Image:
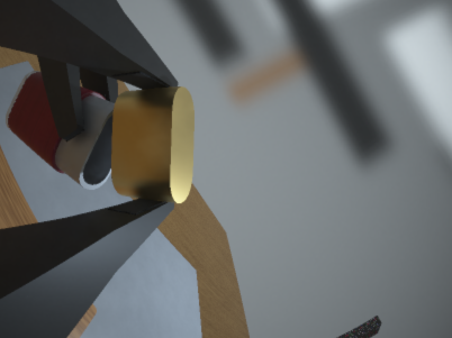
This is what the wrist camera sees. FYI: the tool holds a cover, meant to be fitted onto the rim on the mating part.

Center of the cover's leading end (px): [128, 143]
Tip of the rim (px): [107, 149]
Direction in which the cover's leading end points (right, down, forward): [-0.92, -0.03, 0.40]
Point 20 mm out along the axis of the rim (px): [134, 164]
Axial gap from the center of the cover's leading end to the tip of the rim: 10.9 mm
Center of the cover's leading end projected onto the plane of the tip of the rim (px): [113, 136]
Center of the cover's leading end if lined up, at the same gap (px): [121, 157]
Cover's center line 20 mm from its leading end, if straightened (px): [158, 159]
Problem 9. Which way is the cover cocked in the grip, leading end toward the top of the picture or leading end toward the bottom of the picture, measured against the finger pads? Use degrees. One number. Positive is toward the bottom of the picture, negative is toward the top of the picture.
0
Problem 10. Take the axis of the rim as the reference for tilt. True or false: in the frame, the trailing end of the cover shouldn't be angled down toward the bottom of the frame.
False
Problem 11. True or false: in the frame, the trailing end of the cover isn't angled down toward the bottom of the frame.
True
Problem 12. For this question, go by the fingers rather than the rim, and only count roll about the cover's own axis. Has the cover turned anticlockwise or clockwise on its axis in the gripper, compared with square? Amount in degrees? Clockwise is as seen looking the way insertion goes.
0°
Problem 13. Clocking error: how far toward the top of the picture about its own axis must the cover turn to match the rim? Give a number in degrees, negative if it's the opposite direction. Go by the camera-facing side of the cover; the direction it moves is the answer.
+13
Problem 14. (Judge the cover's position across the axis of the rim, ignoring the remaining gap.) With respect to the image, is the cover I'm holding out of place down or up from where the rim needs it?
up
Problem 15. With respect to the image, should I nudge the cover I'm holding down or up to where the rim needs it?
down
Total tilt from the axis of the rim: 21°
